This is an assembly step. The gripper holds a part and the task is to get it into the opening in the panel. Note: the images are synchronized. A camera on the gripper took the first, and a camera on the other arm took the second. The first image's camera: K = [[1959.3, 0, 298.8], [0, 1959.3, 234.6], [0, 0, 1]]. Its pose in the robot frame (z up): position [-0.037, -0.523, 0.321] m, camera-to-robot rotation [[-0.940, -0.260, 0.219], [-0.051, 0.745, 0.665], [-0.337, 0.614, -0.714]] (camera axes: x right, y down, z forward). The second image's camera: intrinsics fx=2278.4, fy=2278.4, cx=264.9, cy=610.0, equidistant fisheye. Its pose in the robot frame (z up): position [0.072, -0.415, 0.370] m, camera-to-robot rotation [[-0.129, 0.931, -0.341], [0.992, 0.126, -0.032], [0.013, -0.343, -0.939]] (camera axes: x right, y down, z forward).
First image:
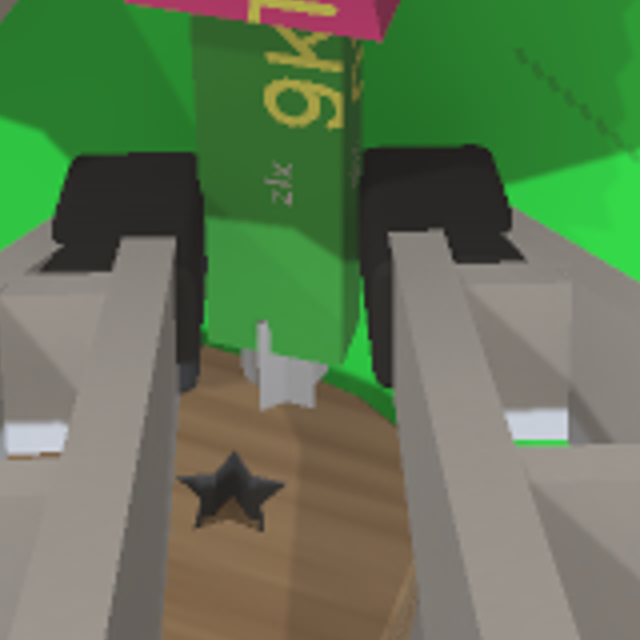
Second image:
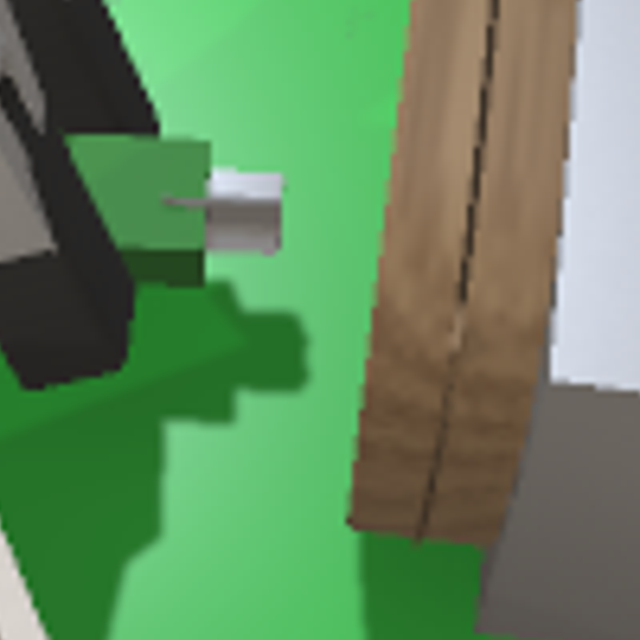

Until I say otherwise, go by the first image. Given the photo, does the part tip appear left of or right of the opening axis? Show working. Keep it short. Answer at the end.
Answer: Tip at x=286, y=384, opening at x=231, y=494
Gap along the axis ≈ 7.3 mm
Pushed straight in, it lands at x=281, y=453
Its miss has a component of 46.9 px right
Scale that way ≈ 13.83 px/mm
Offset = 46.9 / 13.83 = 3.4 mm
Answer: right
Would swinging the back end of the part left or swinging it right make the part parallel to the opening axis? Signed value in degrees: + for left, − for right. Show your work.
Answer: Tip at x=286, y=384
20 mm back along its center line: x=280, y=161
If it were straight, that would be at x=301, y=167
The difference has a component of 21.0 px left
At about 15.64 px/mm, that's 21.0 / 15.64 = 1.3 mm
Its back end leans asin(1.3 / 20) = 4° that way, so its tip points right
Answer: -4
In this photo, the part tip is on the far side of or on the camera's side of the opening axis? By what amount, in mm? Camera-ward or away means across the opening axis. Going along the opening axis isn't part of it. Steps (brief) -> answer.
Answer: The first image: tip at x=286, y=384, opening at x=231, y=494
The second image: tip at x=281, y=218, opening at x=384, y=219
Let g be the gap along the axis, d the offset away from the first image's camera, and s the offset to the right in the first image
s ≈ 3.4 mm
In the first image it looks 7.8 mm out along the axis: 0.65 g + 0.76 d - 0.01 s = 7.8
In the second image it looks 7.3 mm out along the axis: 1.0 g = 7.3
Solving: g = 7.3 mm, d = 4.1 mm
Answer: 4.1 mm to the far side
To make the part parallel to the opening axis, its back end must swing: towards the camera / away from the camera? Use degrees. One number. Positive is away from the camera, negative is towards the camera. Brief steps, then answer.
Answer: Tip at x=286, y=384
20 mm back along its center line: x=280, y=161
If it were straight, that would be at x=301, y=167
The difference has a component of 5.2 px away from the camera
At about 10.0 px/mm, that's 5.2 / 10.0 = 0.5 mm
Its back end leans asin(0.5 / 20) = 1° that way, so its tip points towards the camera
Answer: -1
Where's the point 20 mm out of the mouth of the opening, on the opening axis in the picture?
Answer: x=241, y=291
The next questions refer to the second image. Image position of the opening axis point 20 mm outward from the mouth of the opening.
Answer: x=95, y=185
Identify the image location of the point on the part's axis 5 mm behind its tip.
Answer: x=210, y=214
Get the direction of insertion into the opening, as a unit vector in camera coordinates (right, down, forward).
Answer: [0.99, 0.13, -0.03]
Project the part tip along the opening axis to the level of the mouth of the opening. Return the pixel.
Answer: x=383, y=230
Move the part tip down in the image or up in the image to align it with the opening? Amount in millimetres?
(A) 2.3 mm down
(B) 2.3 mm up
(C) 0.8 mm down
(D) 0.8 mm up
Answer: D
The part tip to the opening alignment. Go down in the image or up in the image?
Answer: up
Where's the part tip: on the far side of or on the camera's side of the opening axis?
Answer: far side
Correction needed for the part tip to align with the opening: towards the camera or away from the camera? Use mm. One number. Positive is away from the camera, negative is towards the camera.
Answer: -5.3
